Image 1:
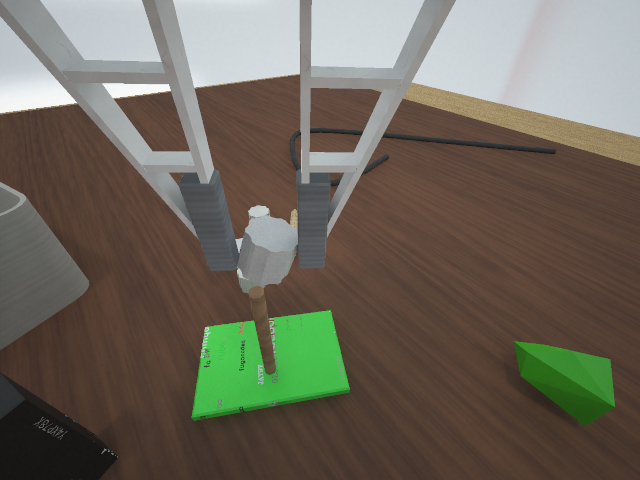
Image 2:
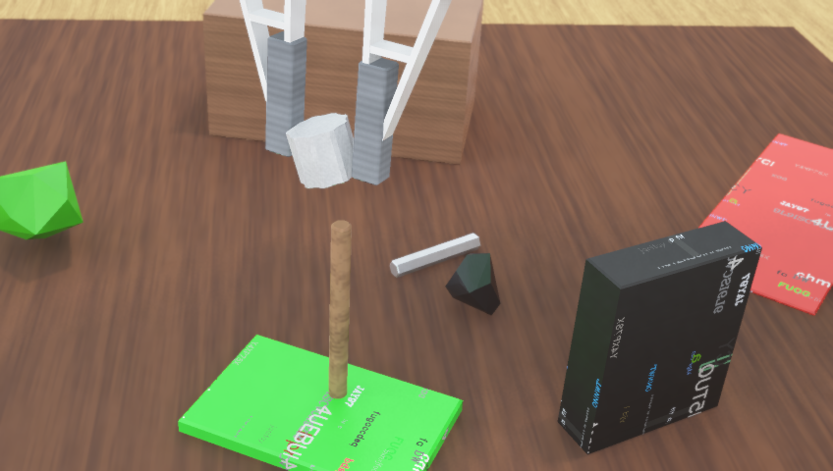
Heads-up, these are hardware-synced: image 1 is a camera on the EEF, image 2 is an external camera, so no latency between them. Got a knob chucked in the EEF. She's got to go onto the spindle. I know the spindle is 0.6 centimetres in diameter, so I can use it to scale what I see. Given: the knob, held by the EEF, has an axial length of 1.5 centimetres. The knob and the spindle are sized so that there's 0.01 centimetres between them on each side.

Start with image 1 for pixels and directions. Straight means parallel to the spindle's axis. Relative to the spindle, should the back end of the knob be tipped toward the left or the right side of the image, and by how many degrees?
Toward the left side, 18 degrees
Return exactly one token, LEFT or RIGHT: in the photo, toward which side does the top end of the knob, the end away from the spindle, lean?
RIGHT
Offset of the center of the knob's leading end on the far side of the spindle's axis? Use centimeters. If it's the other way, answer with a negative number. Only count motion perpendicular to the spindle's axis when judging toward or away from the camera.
-0.19
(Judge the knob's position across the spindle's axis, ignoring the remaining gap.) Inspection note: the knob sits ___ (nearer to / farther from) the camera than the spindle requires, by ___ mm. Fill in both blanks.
Nearer to, 1.9 mm
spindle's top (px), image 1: [256, 290]
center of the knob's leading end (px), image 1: [263, 266]
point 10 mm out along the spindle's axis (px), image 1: [252, 273]
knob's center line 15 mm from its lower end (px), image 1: [273, 233]
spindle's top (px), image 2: [341, 224]
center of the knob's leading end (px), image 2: [331, 175]
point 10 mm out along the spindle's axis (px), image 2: [342, 194]
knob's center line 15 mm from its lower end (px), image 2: [317, 126]
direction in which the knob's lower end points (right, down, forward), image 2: [0.23, 0.88, 0.41]
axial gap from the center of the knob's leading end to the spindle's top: 1.42 cm
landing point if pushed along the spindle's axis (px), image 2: [331, 218]
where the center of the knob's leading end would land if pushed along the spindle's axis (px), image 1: [266, 292]
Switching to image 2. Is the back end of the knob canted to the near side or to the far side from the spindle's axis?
far side
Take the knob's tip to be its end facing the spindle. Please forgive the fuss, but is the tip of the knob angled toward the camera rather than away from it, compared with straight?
Yes
